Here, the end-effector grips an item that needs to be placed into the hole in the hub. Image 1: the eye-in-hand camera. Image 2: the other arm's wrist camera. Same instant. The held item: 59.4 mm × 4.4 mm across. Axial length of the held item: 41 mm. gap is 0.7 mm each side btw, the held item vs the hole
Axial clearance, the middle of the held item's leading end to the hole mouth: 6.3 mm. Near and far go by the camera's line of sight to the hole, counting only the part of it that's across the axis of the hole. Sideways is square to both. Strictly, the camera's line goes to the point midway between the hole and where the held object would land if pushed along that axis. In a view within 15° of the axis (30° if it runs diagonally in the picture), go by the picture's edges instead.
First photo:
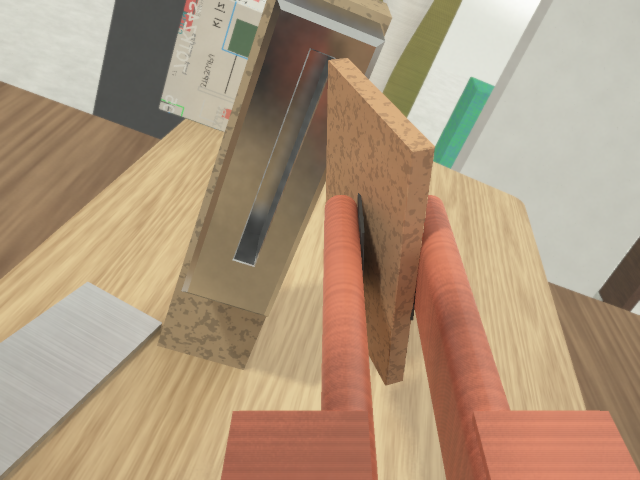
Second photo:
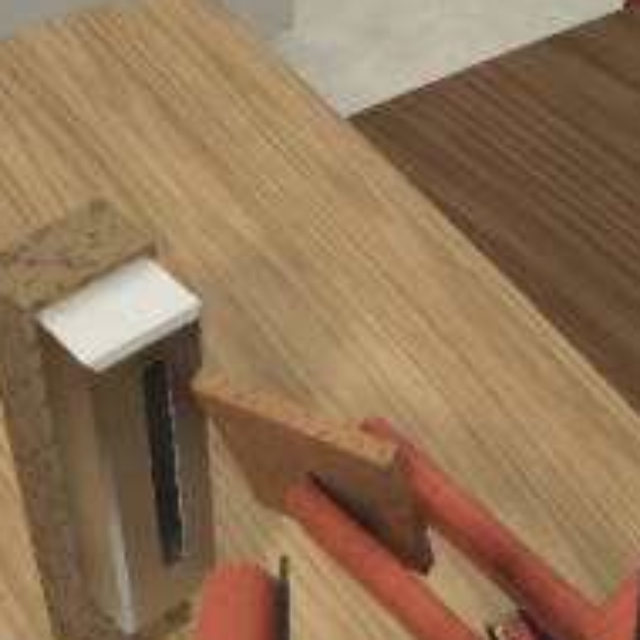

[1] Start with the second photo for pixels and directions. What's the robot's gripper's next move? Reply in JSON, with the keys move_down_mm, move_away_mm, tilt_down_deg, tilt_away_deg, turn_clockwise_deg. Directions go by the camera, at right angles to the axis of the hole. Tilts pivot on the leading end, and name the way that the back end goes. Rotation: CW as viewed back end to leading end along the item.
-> {"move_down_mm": 13.7, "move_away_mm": -0.7, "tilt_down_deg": 19, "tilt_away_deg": -8, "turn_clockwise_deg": 21}
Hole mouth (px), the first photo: (279, 168)
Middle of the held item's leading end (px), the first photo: (334, 177)
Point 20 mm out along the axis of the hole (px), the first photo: (273, 206)
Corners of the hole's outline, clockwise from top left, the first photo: (310, 49), (334, 58), (253, 265), (233, 259)
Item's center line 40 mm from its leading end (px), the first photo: (405, 281)
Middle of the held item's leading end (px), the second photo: (232, 441)
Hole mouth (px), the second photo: (165, 471)
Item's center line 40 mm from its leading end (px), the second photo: (410, 516)
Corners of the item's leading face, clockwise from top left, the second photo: (200, 366), (269, 488), (260, 505), (188, 386)
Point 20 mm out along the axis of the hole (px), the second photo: (225, 530)
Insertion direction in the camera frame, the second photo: [-0.64, -0.65, 0.41]
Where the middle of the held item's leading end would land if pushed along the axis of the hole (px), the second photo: (213, 423)
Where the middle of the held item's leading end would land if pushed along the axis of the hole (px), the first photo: (334, 166)
